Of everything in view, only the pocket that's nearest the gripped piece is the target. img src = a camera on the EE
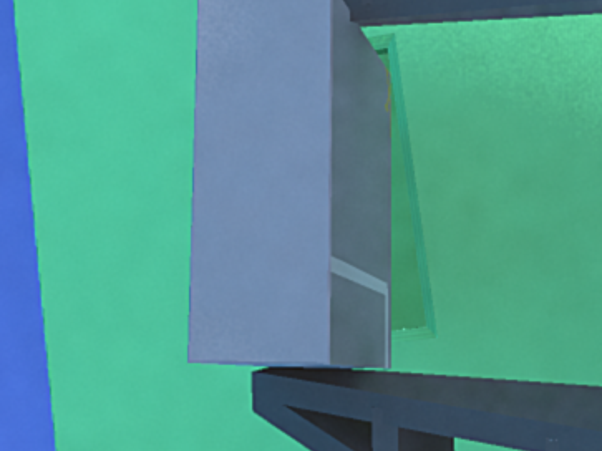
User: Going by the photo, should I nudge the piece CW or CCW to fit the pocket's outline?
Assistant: Nudge it 7° CCW.
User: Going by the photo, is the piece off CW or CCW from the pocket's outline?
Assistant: It's off 7° CW.
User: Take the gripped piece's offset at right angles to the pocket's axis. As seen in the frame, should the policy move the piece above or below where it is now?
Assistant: Above
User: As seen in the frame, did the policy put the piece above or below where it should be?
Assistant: Below
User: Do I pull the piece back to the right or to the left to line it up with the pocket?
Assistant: left
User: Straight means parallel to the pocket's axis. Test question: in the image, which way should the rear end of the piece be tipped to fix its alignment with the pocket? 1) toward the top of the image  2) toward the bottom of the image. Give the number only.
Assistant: 2
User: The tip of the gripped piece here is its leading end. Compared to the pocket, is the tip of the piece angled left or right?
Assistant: Left.
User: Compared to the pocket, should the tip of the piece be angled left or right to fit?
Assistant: Right.
